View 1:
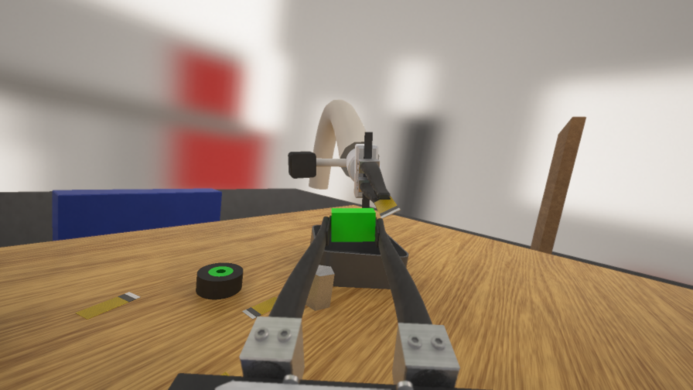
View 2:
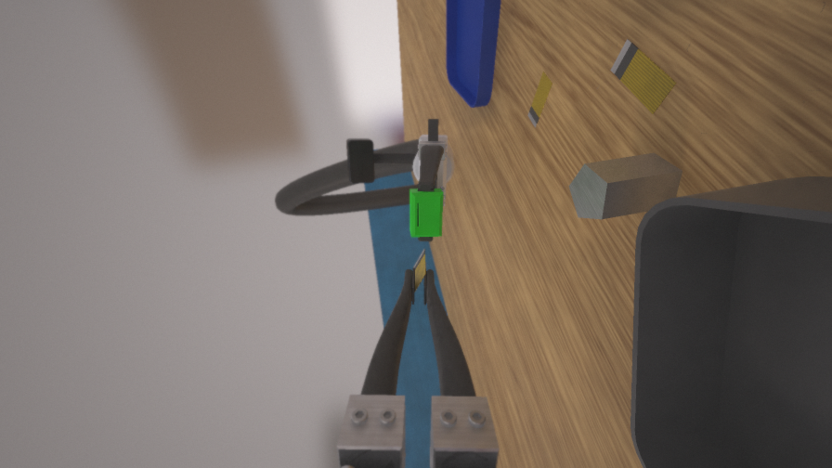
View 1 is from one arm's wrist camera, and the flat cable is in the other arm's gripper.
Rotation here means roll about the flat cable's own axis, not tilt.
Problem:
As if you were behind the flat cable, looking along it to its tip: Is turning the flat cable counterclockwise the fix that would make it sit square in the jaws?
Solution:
Yes

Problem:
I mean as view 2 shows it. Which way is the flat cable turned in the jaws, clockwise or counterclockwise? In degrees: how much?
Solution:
27.6° clockwise

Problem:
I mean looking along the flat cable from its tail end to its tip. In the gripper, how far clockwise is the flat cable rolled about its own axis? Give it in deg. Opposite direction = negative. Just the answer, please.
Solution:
+27.6

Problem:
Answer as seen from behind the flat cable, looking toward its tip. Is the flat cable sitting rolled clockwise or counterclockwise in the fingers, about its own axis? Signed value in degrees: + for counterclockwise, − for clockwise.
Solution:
-27.6
